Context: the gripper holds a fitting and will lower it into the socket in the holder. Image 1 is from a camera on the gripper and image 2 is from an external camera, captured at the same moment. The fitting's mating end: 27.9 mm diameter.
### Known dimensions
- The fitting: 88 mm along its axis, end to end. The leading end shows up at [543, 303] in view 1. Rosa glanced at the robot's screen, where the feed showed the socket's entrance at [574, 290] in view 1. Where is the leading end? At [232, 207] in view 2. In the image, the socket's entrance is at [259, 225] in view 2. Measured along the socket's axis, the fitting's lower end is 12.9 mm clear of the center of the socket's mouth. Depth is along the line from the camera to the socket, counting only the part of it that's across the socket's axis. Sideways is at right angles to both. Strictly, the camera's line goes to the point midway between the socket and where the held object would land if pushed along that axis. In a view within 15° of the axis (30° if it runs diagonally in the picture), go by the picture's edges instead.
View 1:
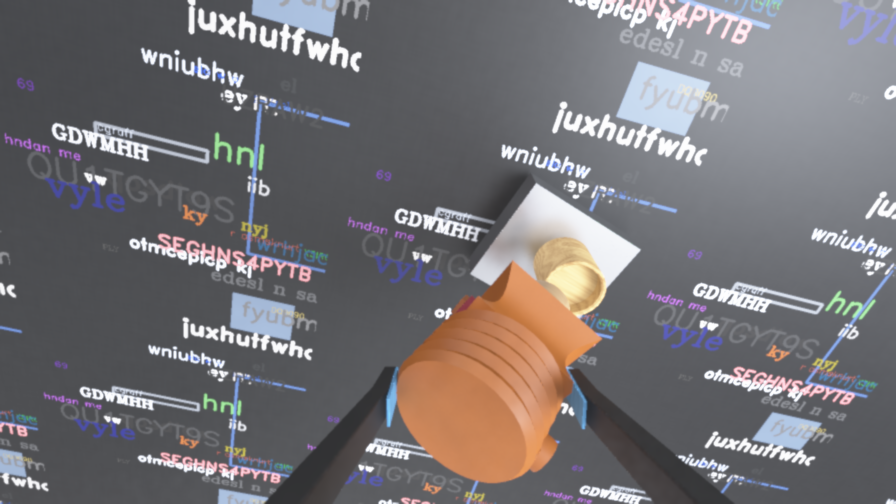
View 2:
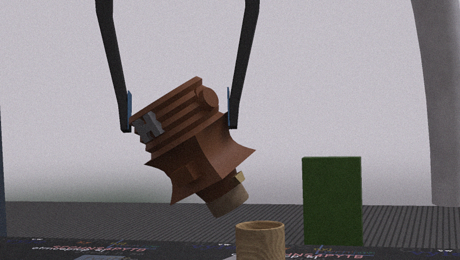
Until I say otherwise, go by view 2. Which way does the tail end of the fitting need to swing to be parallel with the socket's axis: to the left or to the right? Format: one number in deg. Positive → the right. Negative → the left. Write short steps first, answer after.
Leading end at [232, 207]
50 mm back along its center line: [192, 144]
If it were straight, that would be at [229, 133]
The difference has a component of 37.0 px to the left
At about 1.49 px/mm, that's 37.0 / 1.49 = 24.8 mm
Its tail end leans asin(24.8 / 50) = 30° that way, so its leading end points to the right
=> 30
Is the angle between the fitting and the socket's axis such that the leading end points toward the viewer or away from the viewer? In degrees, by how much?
2° away
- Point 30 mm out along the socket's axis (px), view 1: [588, 322]
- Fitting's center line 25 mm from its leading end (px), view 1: [524, 330]
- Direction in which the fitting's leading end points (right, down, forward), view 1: [0.51, -0.41, 0.76]
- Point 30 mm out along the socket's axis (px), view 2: [258, 181]
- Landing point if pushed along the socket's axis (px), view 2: [232, 225]
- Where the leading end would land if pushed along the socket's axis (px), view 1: [539, 290]
